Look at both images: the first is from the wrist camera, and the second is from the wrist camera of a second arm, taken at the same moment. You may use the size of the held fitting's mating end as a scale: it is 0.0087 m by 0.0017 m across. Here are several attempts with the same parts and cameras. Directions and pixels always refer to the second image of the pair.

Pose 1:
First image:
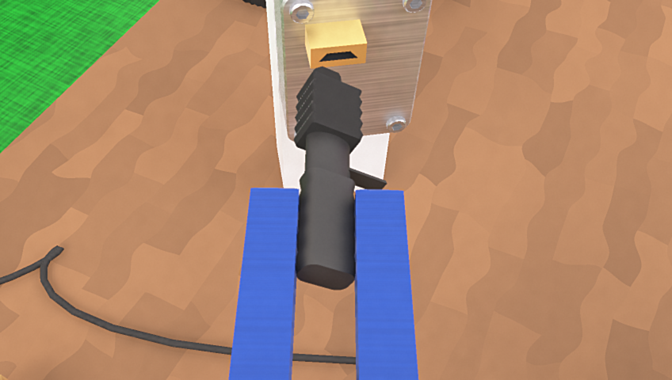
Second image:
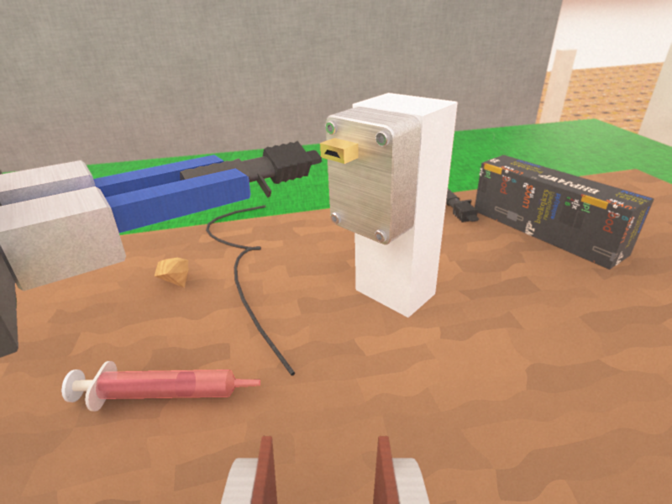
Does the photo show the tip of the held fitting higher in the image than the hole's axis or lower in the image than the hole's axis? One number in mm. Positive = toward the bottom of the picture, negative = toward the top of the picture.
-1.6
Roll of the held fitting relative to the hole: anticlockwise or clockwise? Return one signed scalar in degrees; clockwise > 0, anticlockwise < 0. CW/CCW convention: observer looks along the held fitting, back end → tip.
27
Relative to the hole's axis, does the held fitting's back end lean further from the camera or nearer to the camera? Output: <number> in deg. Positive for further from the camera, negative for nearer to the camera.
8
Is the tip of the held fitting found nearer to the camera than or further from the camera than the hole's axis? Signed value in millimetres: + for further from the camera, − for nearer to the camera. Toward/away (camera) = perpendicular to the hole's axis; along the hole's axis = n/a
3.1
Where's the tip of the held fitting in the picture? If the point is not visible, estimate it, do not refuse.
(318, 154)
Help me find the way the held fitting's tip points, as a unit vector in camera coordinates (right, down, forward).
[0.82, -0.31, 0.48]

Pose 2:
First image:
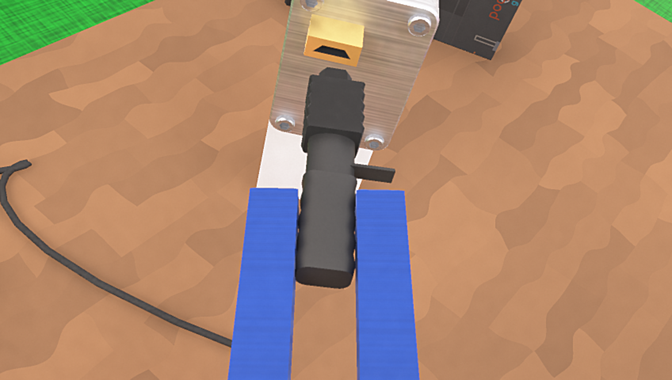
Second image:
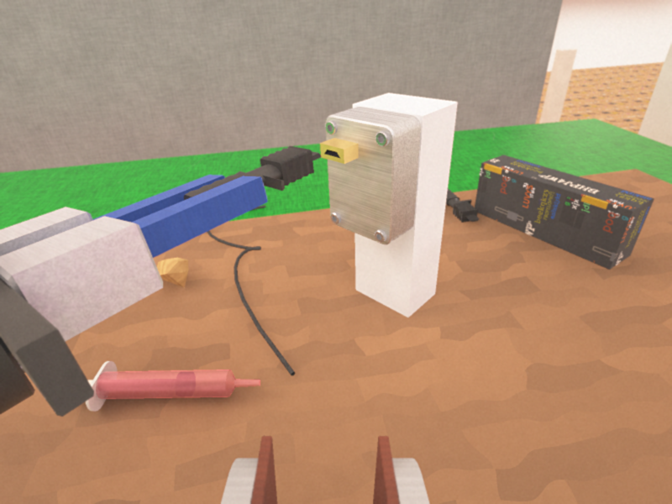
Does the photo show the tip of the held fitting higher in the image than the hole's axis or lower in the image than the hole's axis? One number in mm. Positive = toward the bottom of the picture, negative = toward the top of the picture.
-2.6
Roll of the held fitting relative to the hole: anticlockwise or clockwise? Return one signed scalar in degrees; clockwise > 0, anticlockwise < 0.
-3
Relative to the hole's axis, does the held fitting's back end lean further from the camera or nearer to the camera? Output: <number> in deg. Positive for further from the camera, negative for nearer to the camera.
-2
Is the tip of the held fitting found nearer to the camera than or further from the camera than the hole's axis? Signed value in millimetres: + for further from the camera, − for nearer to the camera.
-2.6
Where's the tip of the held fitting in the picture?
(315, 153)
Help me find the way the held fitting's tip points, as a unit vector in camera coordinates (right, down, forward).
[0.67, -0.44, 0.60]

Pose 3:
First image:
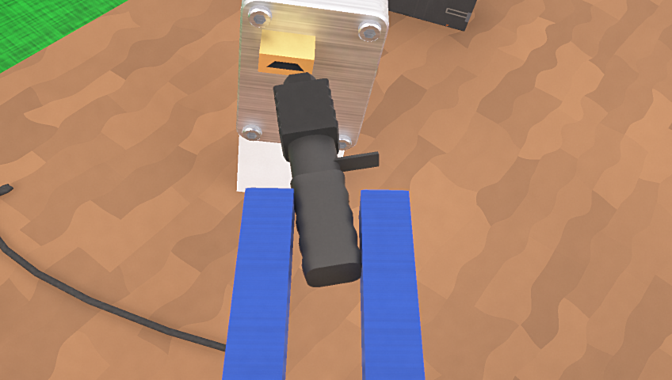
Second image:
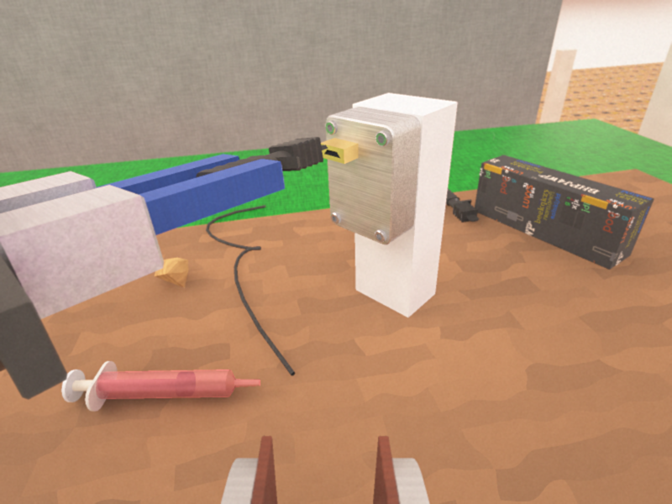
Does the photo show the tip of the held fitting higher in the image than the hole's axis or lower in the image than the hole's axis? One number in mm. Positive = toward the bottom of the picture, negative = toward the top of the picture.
-4.6
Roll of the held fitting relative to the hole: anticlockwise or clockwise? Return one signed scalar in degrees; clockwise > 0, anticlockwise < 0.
-12
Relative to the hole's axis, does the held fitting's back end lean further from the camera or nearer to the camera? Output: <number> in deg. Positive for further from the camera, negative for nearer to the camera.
-10
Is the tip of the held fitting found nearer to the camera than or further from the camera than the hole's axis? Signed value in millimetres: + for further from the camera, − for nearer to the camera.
-5.9
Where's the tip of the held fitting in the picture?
(321, 146)
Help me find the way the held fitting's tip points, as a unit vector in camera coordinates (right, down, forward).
[0.59, -0.38, 0.72]

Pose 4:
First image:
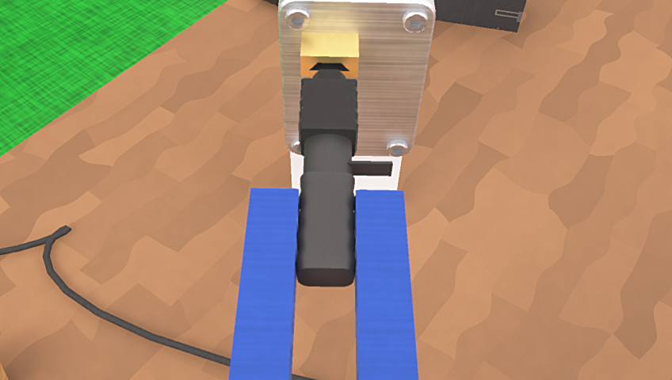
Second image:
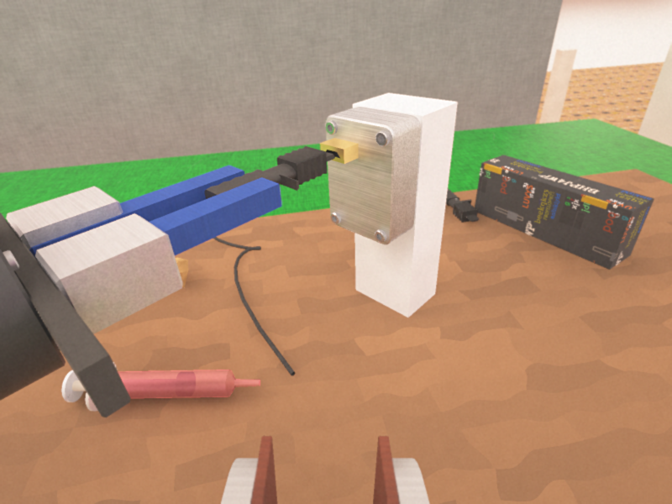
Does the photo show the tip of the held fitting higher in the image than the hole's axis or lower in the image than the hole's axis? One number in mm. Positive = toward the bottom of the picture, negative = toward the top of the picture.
0.0
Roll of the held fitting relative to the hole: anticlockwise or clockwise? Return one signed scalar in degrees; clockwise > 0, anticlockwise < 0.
0
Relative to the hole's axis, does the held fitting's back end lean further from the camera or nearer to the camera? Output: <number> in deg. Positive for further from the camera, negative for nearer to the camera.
0
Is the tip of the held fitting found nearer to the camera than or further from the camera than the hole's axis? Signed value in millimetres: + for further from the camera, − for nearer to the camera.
0.0
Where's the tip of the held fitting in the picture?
(329, 154)
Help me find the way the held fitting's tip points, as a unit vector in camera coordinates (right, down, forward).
[0.70, -0.42, 0.58]

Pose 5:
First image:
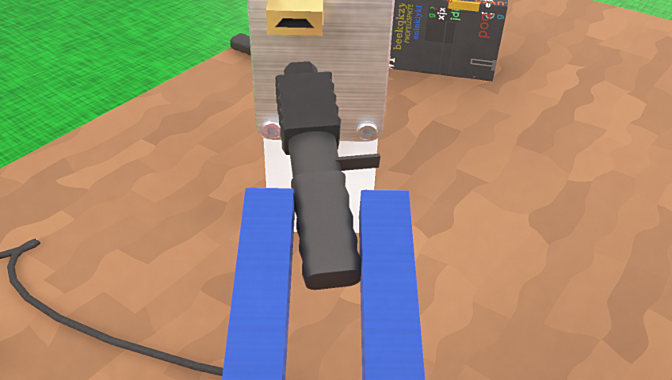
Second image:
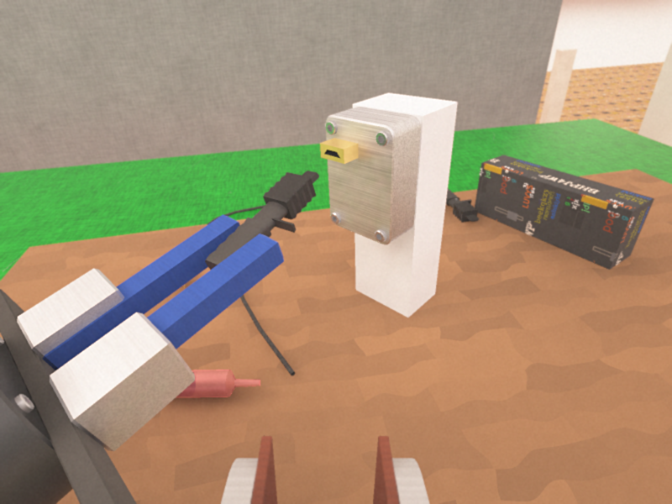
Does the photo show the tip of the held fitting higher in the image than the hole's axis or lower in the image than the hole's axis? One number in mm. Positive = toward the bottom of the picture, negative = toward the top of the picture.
4.7
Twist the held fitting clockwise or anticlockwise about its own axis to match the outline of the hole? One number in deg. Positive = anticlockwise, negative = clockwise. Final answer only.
0
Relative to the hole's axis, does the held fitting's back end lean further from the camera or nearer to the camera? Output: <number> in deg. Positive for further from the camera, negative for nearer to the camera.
-1
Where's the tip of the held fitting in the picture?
(312, 172)
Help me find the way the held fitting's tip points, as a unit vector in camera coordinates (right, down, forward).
[0.55, -0.67, 0.50]
